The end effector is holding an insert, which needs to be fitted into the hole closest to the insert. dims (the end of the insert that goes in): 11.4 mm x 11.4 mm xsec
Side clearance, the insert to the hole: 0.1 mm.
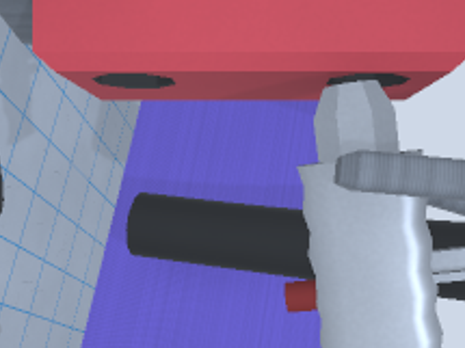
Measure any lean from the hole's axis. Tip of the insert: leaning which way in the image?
Left
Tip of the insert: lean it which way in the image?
Right
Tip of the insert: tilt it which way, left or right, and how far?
7.1° to the right
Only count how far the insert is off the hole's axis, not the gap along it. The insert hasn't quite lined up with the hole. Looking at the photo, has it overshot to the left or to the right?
It has overshot to the left.
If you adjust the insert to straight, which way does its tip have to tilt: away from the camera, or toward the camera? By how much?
Away from the camera, 5.1 degrees
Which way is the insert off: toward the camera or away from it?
Toward the camera, 7 mm.
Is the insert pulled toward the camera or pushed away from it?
pulled
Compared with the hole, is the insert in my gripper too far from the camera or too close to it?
It's too close to the camera.
